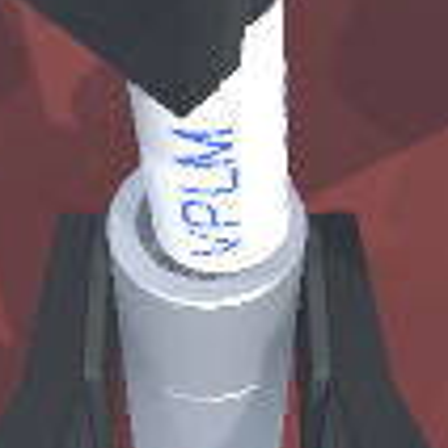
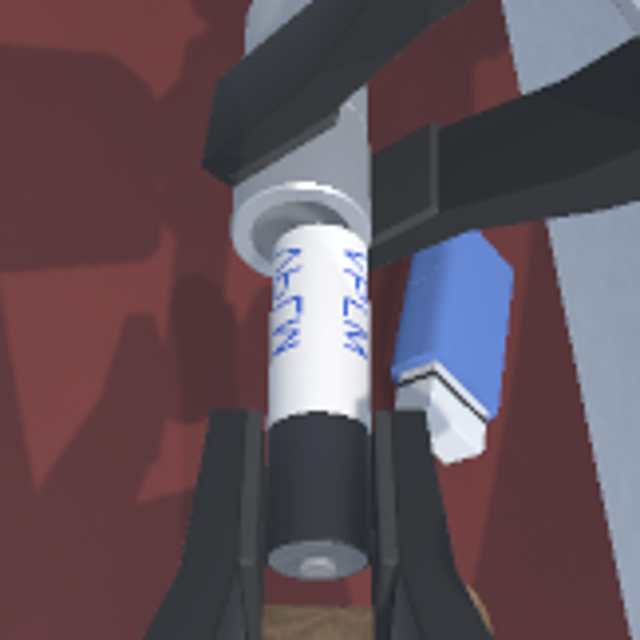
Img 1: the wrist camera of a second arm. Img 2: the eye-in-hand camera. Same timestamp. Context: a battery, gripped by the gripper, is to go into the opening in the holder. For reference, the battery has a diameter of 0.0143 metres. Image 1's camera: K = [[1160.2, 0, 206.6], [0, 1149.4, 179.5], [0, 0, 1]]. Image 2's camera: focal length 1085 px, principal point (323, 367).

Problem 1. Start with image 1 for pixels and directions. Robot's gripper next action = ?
Tilt the battery's rear end 4.4° right and 4.2° toward the camera, pivoting on its tip. Shift the battery 1.6 mm left and 5.5 mm away from the camera. Then push it straight in.
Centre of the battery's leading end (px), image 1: (221, 220)
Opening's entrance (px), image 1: (207, 219)
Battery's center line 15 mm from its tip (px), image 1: (211, 122)
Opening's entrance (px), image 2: (301, 237)
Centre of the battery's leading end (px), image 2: (320, 251)
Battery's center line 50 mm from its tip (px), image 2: (317, 561)
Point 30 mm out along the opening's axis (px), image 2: (298, 387)
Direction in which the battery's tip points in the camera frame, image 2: [0.01, -0.85, 0.52]
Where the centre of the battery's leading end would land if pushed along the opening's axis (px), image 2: (320, 215)
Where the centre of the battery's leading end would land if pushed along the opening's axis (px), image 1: (221, 260)
